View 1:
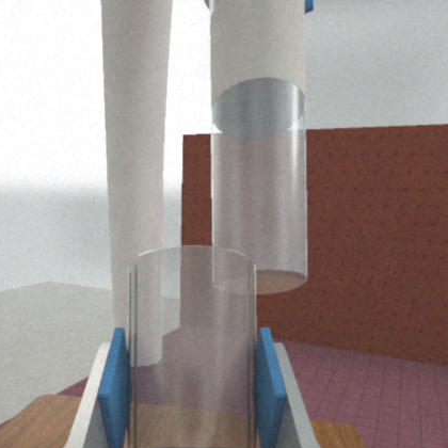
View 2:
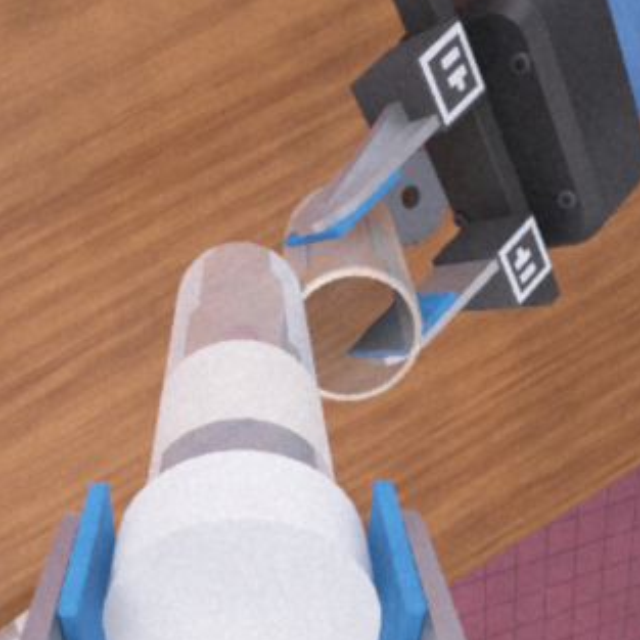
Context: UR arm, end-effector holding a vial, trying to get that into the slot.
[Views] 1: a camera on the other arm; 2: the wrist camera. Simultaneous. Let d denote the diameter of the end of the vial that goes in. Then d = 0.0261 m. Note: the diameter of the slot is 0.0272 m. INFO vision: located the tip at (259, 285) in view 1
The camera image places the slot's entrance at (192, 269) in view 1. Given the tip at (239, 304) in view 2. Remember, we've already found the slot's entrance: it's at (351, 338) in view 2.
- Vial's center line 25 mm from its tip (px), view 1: (258, 196)
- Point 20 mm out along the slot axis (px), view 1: (192, 188)
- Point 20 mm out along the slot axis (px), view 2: (356, 381)
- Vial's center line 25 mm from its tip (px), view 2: (240, 355)
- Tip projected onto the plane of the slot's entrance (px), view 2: (240, 303)
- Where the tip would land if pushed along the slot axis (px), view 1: (259, 288)

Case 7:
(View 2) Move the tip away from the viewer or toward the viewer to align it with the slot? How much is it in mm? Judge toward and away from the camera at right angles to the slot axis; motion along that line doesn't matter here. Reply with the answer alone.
8 mm away

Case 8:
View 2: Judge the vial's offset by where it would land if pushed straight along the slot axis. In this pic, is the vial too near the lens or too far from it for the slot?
Too near

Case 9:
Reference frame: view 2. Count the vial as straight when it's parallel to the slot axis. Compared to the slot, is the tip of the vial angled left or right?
Left.

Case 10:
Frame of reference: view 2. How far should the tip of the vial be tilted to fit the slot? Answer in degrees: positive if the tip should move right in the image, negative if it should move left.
+3°

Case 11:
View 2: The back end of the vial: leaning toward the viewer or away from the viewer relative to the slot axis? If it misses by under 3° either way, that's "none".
none

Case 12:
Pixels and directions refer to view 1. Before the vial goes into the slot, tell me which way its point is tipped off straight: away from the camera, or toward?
Away

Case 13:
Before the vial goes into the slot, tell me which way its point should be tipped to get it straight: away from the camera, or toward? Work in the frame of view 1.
Toward
